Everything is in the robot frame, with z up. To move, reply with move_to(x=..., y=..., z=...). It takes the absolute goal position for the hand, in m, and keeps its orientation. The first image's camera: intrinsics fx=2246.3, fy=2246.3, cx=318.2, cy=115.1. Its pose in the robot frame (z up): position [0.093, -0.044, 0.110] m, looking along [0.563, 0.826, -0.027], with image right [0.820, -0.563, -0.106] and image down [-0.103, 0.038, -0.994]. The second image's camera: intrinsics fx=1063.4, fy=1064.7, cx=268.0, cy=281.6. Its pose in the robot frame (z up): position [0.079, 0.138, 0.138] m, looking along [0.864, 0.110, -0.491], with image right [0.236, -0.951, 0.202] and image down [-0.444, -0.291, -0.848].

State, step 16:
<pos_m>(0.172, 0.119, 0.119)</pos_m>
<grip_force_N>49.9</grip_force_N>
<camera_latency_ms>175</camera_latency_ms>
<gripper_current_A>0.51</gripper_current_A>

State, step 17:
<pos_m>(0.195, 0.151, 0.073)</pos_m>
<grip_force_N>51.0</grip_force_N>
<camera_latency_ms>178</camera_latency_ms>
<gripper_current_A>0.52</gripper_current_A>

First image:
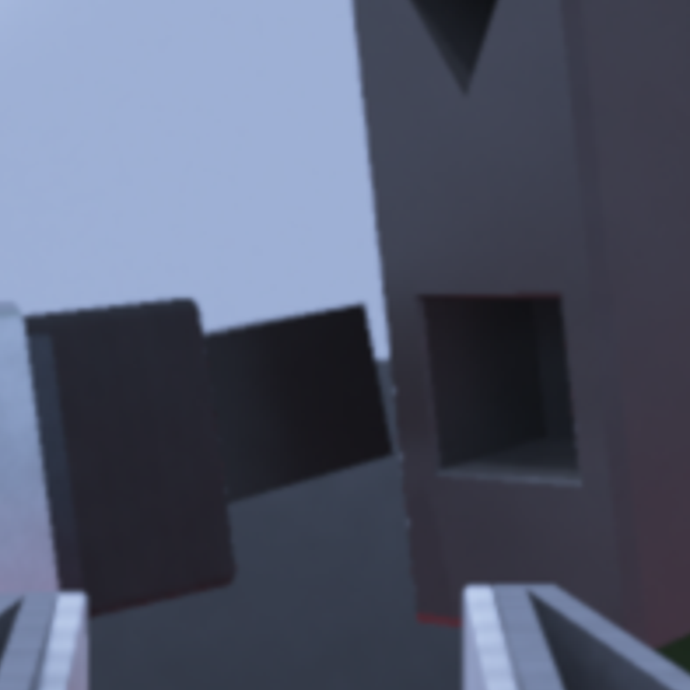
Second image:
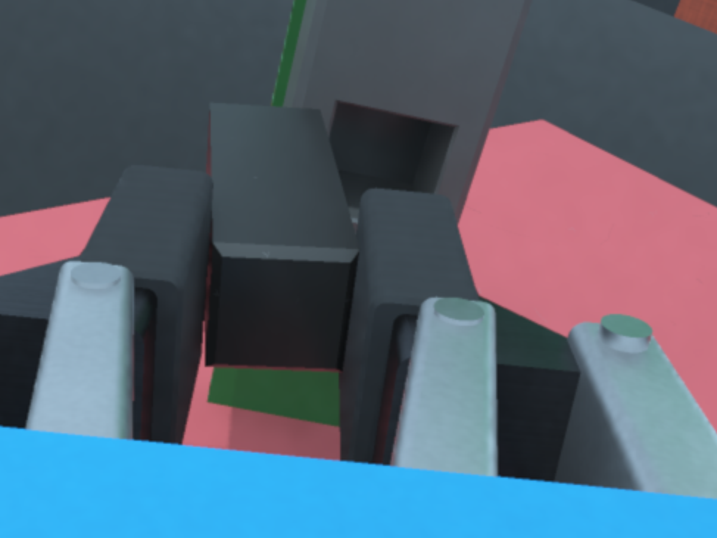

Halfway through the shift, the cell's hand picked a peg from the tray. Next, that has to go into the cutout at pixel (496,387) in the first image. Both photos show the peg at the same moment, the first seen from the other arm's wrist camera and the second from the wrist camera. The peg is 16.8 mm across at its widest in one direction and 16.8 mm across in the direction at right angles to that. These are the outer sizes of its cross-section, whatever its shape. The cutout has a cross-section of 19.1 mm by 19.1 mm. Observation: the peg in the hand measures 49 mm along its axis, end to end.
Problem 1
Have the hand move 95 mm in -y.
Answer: move_to(x=0.195, y=0.056, z=0.073)
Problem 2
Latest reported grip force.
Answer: 51.0 N
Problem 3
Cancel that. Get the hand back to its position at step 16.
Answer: move_to(x=0.172, y=0.119, z=0.119)
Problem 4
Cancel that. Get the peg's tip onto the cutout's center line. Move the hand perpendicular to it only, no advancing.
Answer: move_to(x=0.199, y=0.132, z=0.072)
